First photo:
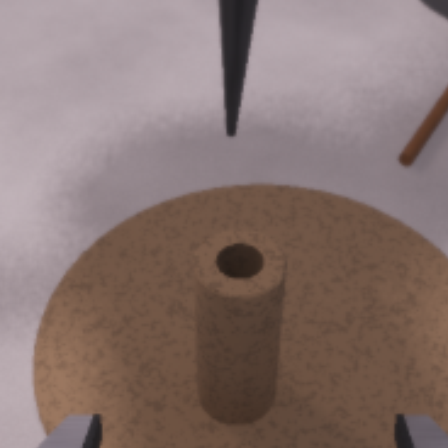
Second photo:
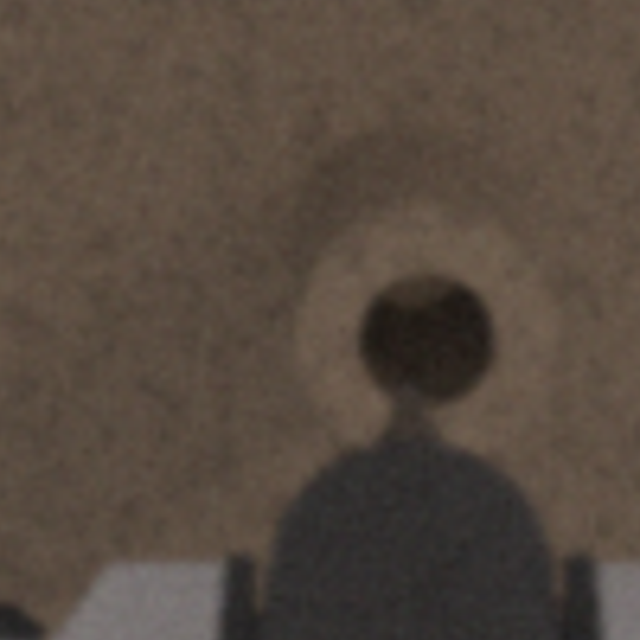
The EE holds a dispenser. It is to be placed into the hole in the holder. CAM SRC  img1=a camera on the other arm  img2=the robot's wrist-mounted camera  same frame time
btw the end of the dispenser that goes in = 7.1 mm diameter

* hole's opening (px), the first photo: (240, 261)
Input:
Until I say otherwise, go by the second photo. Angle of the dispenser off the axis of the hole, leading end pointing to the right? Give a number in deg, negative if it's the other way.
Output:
2
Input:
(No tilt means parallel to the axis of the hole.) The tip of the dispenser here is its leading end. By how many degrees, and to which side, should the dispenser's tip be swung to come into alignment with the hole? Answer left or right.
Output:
2 degrees, left
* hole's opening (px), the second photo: (427, 340)
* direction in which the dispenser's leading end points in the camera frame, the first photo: [-0.05, 0.55, 0.83]
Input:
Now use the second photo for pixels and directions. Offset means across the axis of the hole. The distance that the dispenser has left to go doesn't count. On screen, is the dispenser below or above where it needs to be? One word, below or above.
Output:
above
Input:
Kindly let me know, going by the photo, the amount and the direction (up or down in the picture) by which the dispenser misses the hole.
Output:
Up, 2.5 mm
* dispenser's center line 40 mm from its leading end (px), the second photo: (410, 600)
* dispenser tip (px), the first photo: (231, 133)
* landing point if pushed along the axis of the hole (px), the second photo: (395, 300)
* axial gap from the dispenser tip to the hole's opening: 29.9 mm
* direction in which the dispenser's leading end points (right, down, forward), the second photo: [0.00, -0.21, 0.98]
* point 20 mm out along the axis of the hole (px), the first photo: (242, 173)
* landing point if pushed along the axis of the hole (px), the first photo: (228, 271)
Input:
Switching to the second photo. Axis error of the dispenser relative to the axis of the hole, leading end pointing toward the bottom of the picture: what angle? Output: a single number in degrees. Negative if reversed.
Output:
-1
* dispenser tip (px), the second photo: (410, 398)
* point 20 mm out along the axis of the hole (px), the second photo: (439, 406)
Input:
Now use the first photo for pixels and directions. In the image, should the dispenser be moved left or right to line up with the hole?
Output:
Right
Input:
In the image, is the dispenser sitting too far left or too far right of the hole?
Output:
Left
